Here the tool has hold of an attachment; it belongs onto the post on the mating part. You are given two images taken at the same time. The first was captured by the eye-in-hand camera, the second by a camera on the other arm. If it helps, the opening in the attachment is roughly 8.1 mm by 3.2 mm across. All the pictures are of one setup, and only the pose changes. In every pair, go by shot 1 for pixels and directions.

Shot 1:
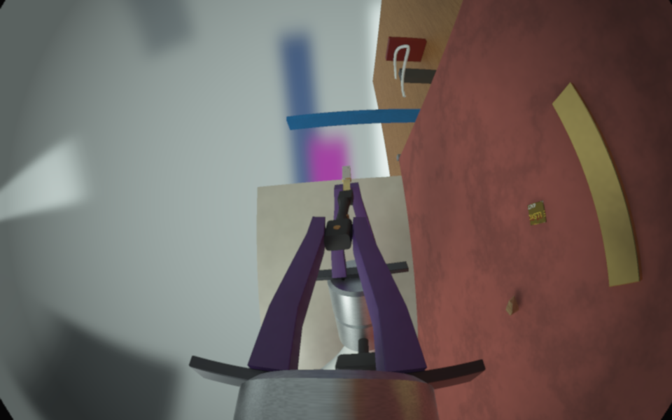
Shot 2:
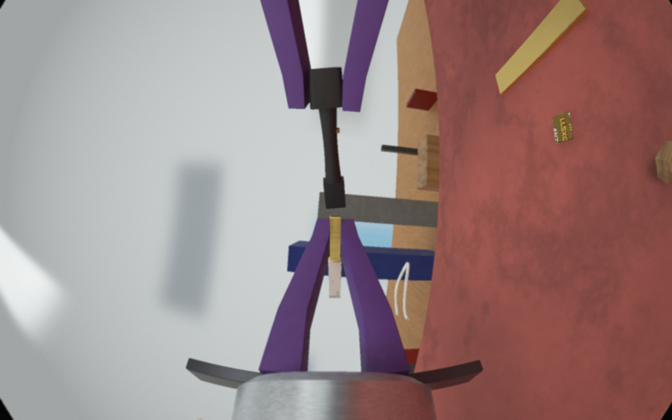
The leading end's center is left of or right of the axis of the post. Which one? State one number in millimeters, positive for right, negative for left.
0
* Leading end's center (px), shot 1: (346, 194)
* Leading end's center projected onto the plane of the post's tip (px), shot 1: (346, 191)

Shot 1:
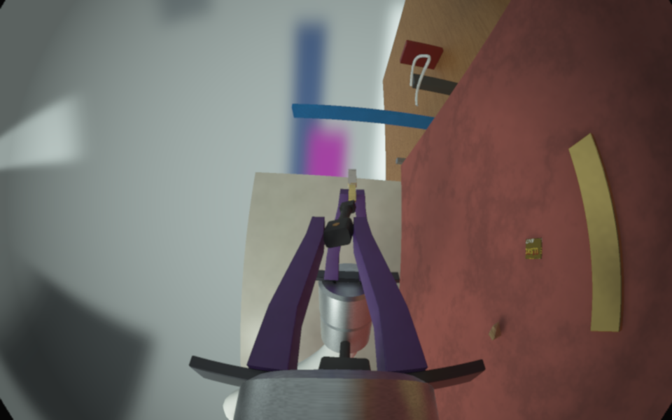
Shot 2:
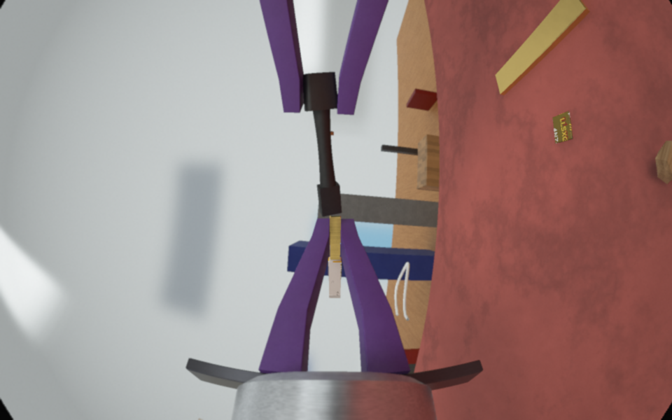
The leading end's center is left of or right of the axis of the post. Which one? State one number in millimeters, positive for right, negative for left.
-3
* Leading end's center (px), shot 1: (348, 204)
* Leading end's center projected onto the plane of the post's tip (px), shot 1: (349, 202)

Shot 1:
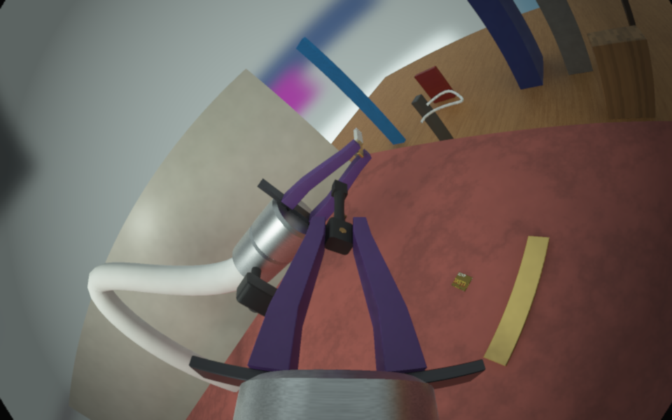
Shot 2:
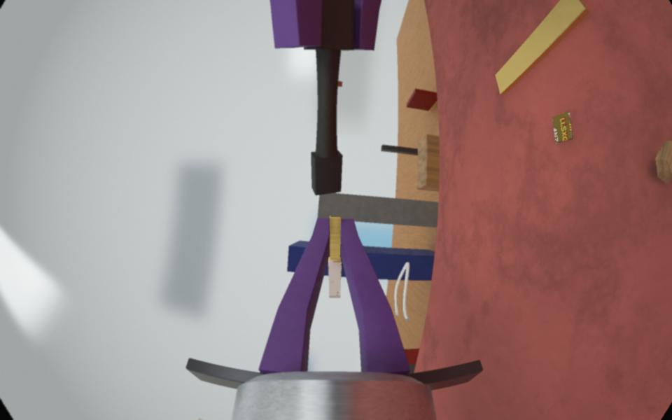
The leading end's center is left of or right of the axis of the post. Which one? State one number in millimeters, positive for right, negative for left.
-21
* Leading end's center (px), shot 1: (339, 185)
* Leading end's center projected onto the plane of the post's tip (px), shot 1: (340, 169)

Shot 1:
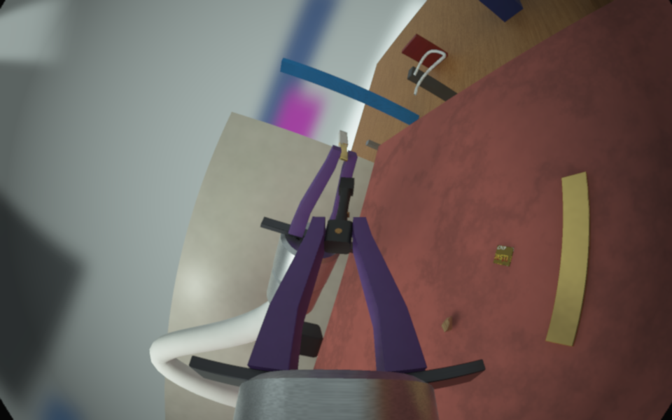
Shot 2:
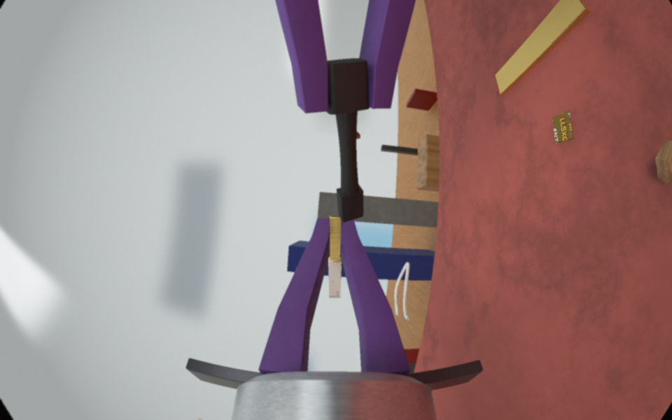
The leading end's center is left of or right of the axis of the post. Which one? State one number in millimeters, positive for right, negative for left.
3
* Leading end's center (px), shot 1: (347, 181)
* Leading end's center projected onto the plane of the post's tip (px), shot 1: (347, 175)

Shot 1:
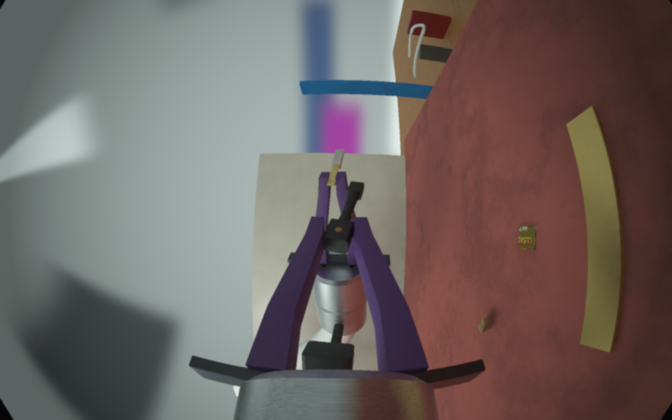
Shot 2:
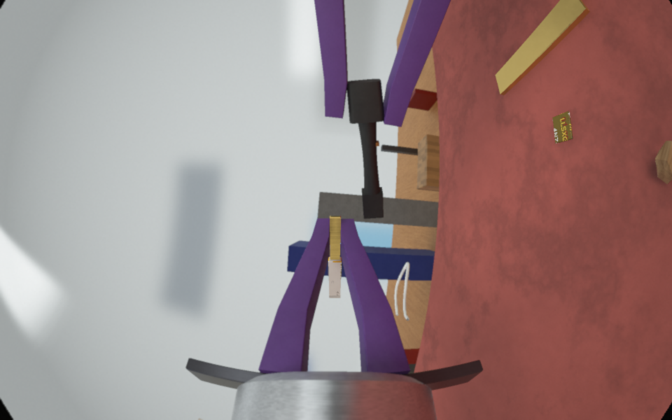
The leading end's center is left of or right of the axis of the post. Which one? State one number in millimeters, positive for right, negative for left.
25
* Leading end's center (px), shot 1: (357, 185)
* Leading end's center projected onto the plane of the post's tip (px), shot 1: (357, 184)
